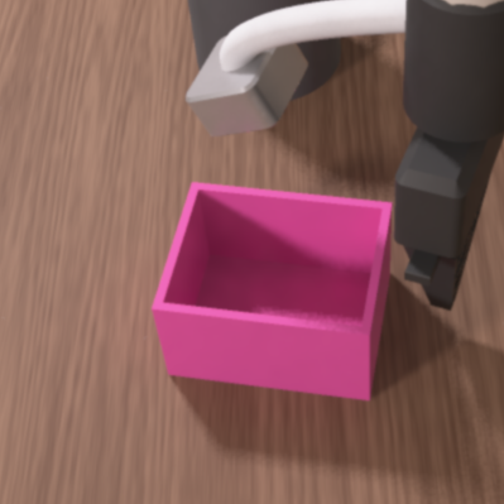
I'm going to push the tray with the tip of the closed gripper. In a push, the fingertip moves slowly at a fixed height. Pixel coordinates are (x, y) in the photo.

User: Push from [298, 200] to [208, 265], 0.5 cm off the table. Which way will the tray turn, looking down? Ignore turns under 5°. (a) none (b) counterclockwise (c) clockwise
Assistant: b
